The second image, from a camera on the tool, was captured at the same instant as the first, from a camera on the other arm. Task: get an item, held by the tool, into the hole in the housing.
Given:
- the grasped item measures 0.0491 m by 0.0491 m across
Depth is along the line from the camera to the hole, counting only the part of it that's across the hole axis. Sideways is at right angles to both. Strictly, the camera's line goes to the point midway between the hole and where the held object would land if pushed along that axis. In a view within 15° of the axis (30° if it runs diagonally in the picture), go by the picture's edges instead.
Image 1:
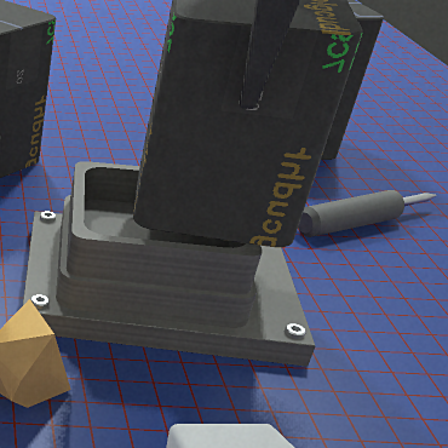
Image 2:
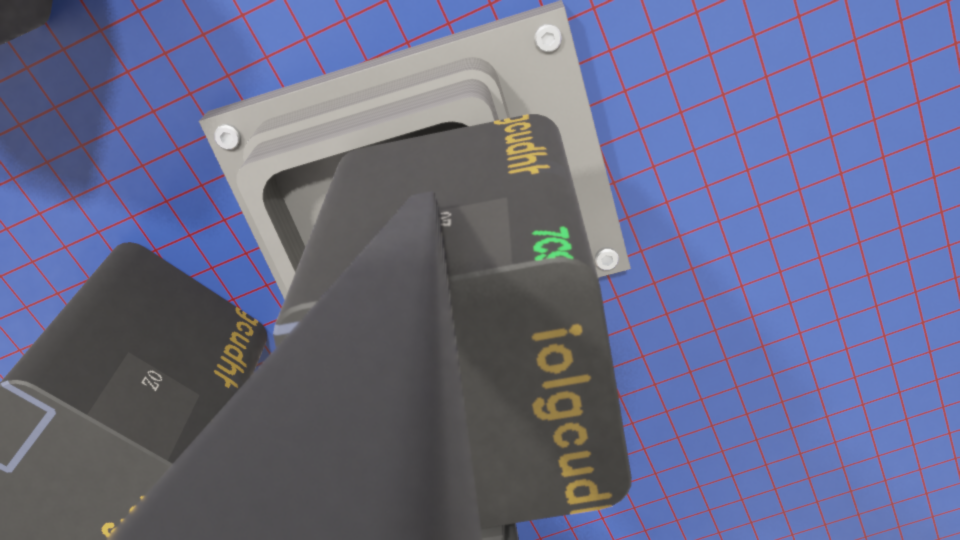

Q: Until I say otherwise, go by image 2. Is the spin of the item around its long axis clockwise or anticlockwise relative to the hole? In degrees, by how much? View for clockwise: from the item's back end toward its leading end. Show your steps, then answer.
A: Across its leading end, its midline runs from (363, 252) to (571, 213)
Matched to the hole, that would run from (366, 261) to (569, 204)
So it's rolled about 5° clockwise
Answer: clockwise, 5 degrees

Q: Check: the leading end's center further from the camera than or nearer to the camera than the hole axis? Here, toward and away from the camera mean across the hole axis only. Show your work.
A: Image 2: leading end at (466, 233), hole at (400, 248)
Image 1: leading end at (210, 203), hole at (160, 204)
Let g be the gap along the axis, d the offset away from image 2's camera, and s the offset to the right in image 2
s ≈ 14.5 mm
In image 2 it looks -6.0 mm out along the axis: 0.45 g + 0.89 d - 0.07 s = -6.0
In image 1 it looks 2.9 mm out along the axis: 0.9 g - 0.42 d - 0.12 s = 2.9
Solving: g = 2.1 mm, d = -6.6 mm
Answer: nearer

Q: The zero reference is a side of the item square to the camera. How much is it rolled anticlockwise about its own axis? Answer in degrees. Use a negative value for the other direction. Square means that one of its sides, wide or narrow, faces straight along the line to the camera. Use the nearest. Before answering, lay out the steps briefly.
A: Across its leading end, its midline runs from (363, 252) to (571, 213)
Square to the camera, that would run from (359, 230) to (572, 236)
So it's rolled about 14° anticlockwise
Answer: 14

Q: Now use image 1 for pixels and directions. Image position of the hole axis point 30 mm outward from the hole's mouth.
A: (179, 120)

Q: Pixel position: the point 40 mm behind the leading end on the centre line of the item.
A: (240, 87)

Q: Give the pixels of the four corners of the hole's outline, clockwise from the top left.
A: (85, 165), (229, 178), (250, 250), (83, 232)

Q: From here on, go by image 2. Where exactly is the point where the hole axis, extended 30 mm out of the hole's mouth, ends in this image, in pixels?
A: (388, 315)

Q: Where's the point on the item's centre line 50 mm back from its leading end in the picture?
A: (463, 359)

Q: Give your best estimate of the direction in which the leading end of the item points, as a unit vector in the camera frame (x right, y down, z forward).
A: [0.00, -0.48, 0.88]

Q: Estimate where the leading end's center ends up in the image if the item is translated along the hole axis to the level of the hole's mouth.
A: (466, 229)

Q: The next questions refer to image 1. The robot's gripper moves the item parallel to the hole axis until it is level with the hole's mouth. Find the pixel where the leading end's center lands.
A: (209, 208)
